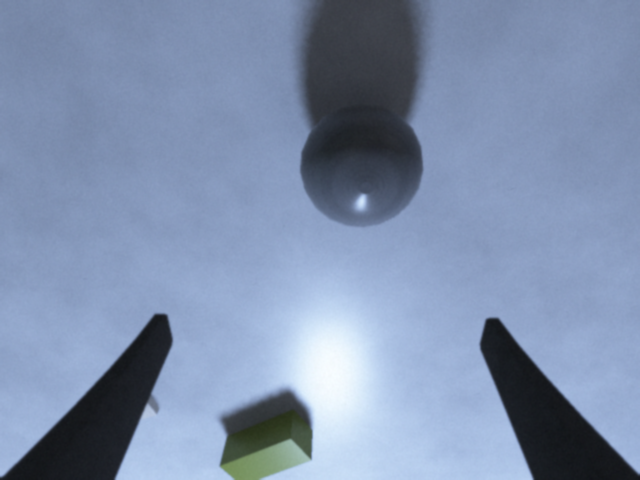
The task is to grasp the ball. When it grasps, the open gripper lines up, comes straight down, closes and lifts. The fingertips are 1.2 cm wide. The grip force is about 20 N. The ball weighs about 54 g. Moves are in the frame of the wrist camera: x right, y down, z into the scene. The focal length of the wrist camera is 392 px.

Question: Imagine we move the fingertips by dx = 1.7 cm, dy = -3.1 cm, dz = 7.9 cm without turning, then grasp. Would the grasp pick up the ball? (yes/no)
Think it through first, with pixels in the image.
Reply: Open fingertips: [268, 226] and [450, 228]
Their height above the table: 3.4 cm
Way in: clear.
The fingers overlap it by 1.0 cm from their tips.
They only catch its edge, so the first finger pushes it aside.
Answer: no

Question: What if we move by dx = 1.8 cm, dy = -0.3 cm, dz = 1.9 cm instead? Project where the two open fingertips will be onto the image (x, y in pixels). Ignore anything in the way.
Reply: [248, 305] and [515, 308]

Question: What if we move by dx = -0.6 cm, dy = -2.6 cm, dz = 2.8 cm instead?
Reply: [183, 236] and [431, 239]
